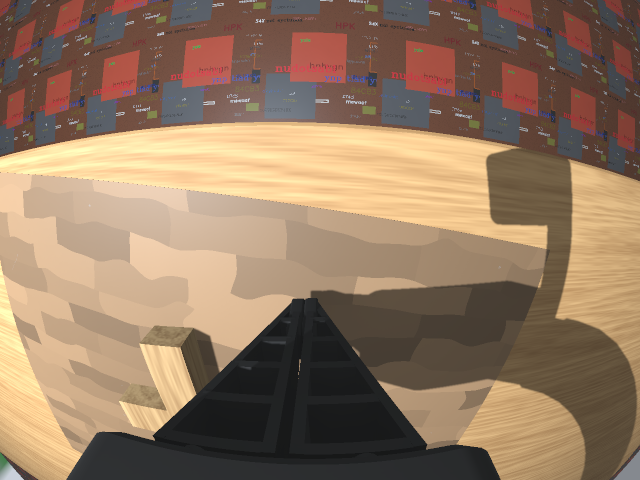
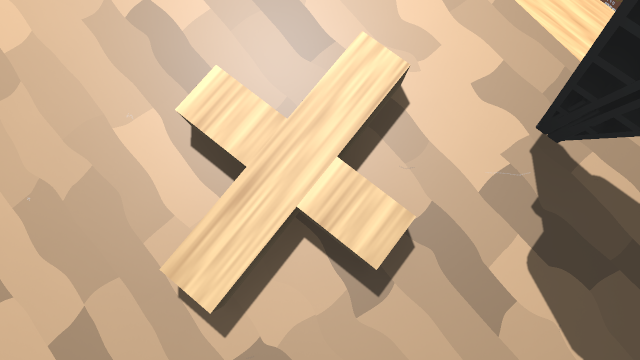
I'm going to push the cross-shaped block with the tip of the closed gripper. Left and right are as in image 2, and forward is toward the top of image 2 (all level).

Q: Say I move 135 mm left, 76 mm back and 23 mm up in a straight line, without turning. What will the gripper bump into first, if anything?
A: Nothing
